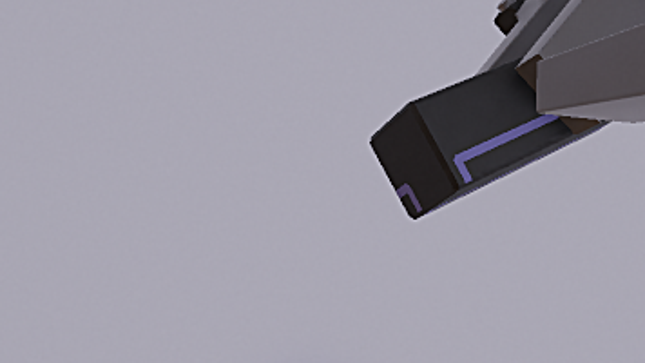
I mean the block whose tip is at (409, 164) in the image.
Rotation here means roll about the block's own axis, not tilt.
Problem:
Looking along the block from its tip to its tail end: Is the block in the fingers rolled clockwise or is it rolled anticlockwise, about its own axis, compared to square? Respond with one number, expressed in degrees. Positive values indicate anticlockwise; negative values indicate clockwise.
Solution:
5
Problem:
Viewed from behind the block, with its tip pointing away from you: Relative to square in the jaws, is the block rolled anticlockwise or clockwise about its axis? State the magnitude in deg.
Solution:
5 degrees clockwise
